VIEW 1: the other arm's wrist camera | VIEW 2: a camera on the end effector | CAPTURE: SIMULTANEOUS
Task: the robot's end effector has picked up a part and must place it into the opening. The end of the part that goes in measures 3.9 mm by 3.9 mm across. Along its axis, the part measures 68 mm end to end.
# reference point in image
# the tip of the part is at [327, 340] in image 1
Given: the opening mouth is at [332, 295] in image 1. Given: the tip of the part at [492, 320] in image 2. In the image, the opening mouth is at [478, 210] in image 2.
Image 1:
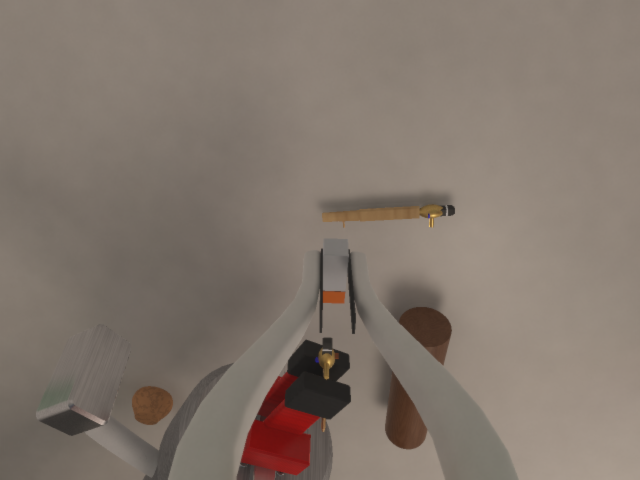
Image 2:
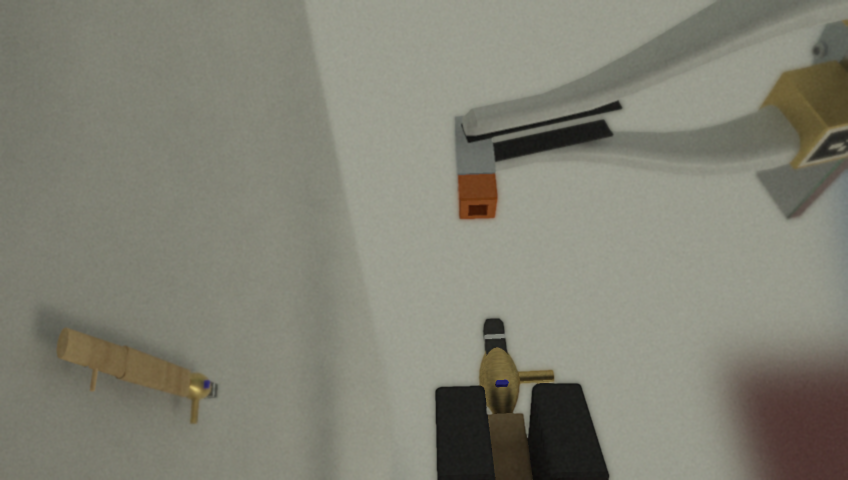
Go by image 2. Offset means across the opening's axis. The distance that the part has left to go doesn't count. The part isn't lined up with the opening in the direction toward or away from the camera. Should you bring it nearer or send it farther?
Farther
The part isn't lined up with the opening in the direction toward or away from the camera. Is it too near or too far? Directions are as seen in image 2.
Too near
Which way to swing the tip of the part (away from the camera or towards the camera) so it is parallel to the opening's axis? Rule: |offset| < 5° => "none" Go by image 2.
none
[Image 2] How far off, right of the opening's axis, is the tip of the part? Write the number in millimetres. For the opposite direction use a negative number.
1.0
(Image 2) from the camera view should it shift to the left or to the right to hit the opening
to the left
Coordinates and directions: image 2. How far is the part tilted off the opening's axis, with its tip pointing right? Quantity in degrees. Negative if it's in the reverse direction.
-1
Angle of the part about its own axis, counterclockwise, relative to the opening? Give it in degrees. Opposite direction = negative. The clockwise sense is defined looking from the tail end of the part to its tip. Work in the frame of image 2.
0
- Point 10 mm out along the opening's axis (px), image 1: [331, 312]
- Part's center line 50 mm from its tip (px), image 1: [324, 407]
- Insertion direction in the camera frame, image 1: [0.03, -0.74, -0.67]
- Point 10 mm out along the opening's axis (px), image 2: [481, 250]
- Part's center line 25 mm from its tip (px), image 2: [508, 459]
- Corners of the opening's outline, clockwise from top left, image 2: [468, 205], [488, 204], [487, 215], [468, 215]
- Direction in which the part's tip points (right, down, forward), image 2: [-0.04, -0.86, 0.51]
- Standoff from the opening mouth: 25.7 mm
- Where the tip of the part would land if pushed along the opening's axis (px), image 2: [482, 208]
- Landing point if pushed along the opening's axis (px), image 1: [330, 297]
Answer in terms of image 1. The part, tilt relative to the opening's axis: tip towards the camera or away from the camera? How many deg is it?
Away, 1°
